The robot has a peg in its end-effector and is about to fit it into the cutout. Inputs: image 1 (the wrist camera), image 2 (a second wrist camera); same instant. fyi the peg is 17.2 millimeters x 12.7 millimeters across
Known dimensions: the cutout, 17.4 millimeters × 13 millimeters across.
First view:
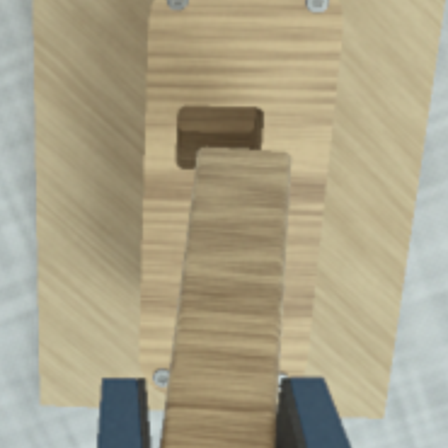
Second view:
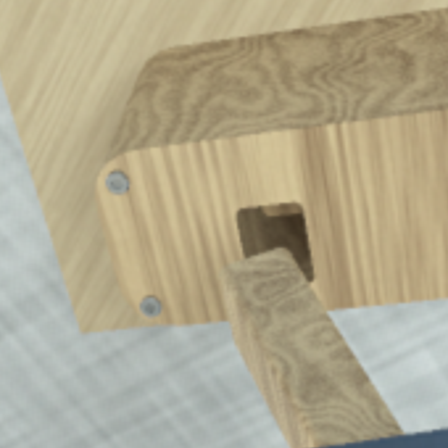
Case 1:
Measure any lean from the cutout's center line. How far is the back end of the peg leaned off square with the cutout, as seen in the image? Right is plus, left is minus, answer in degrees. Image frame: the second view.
22°

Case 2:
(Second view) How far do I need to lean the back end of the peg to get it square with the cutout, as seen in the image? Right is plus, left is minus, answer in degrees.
-22°

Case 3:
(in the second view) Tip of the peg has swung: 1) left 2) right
1

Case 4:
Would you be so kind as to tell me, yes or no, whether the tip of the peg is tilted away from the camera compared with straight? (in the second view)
Yes

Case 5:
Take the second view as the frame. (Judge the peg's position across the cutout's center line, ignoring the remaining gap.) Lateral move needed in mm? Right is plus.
1 mm

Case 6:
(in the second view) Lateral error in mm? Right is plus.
-1 mm

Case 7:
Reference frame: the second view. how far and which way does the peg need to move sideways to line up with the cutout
1 mm right

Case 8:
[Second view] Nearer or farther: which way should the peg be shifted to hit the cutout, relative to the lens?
Farther

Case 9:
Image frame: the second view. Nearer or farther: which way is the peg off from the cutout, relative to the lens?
Nearer

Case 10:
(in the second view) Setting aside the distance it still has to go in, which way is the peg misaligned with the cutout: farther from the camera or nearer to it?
Nearer
